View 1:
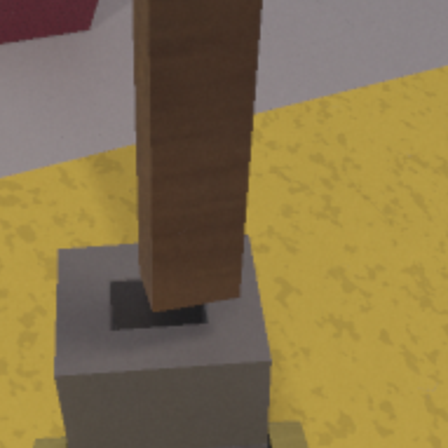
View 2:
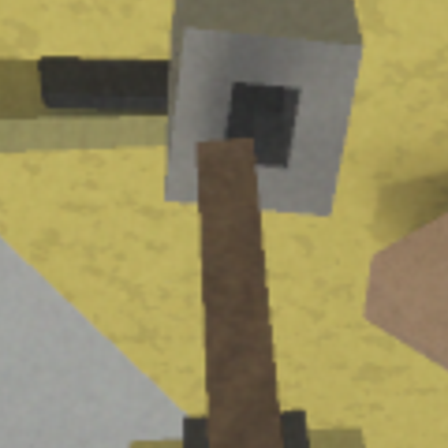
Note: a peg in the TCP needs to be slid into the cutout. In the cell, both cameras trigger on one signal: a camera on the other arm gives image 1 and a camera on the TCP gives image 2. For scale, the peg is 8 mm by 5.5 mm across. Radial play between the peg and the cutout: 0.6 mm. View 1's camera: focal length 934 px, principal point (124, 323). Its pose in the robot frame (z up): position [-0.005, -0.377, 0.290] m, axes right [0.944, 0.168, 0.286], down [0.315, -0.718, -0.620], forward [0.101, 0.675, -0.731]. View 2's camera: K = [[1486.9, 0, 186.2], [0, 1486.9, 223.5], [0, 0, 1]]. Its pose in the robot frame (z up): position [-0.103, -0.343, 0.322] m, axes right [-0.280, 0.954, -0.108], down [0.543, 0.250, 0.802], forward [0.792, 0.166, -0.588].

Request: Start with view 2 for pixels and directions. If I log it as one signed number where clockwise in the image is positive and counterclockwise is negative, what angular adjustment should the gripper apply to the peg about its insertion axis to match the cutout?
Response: 10°

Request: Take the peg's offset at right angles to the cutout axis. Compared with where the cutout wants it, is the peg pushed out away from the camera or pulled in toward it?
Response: Pushed out

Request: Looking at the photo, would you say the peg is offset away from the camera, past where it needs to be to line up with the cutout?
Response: Yes

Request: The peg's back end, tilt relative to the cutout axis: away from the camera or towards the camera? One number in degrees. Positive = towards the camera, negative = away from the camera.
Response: -3

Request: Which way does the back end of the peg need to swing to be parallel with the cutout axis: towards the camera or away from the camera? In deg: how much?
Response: Towards, 3°

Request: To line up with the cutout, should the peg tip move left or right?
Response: Right

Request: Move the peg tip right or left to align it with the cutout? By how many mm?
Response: Right, 3.6 mm
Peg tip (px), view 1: (188, 286)
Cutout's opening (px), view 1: (157, 301)
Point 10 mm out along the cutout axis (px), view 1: (151, 221)
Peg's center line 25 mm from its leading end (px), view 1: (194, 29)
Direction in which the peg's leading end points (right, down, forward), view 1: [0.03, 0.71, 0.70]
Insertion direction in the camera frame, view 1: [0.08, 0.69, 0.72]
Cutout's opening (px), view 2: (260, 126)
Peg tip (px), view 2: (226, 172)
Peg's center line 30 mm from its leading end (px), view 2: (241, 379)
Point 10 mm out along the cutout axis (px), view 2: (264, 178)
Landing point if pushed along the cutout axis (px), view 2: (226, 148)
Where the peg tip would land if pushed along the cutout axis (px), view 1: (190, 322)
